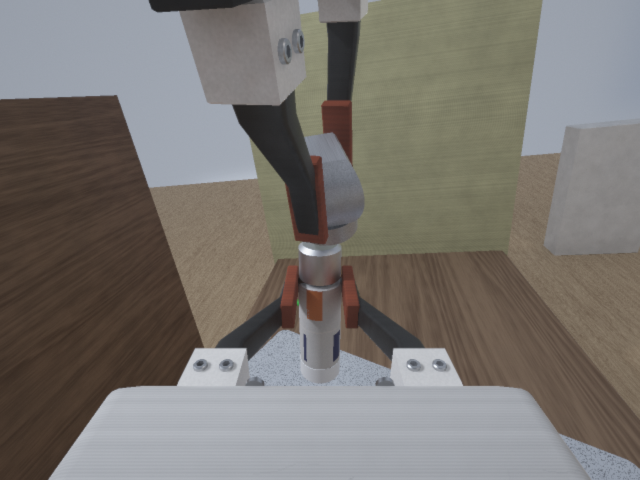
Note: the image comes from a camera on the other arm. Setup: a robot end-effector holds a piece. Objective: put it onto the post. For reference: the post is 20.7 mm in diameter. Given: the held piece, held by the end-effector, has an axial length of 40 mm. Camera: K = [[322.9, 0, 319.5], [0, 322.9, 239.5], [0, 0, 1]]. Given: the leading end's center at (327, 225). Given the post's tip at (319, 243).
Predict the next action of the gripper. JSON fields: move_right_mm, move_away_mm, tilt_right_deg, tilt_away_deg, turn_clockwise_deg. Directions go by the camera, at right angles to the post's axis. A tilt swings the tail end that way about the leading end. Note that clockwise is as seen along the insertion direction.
{"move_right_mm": -3.7, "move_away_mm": -1.6, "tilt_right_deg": 4, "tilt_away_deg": 19, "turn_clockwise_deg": 0}
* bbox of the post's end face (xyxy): [302, 236, 337, 250]
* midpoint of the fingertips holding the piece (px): (327, 202)
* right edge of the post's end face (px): (337, 243)
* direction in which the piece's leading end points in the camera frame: [0.08, 0.74, 0.67]
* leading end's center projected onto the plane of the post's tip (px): (327, 241)
